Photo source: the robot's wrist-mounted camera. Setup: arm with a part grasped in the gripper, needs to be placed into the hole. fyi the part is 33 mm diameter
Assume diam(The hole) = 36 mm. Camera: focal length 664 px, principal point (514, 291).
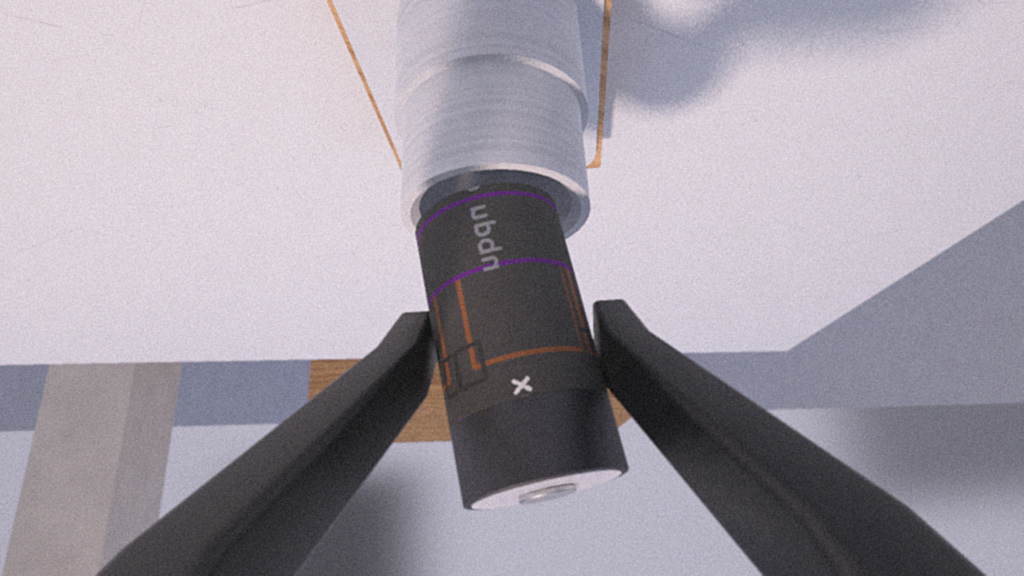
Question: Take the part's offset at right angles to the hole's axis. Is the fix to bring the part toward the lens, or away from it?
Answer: Away from the lens, 2 mm.

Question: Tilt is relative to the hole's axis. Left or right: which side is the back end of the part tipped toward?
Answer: Right

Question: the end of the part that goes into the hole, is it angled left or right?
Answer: left

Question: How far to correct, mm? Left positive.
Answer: -2 mm

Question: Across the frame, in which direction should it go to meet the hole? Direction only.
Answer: right
